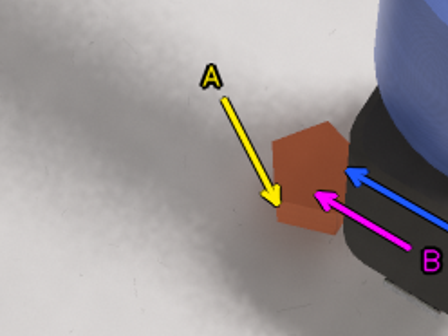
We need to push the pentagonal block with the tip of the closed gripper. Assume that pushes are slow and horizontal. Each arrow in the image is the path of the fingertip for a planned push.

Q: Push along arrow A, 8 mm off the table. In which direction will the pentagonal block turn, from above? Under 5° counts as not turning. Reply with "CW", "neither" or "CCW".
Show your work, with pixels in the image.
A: The push goes from (224, 100) to (276, 202).
In the image, it goes mostly down.
The center of mass is at (315, 179).
The push's line passes left of the center of mass.
Pushing down, left of the center of mass, turns it counterclockwise.
Answer: CCW
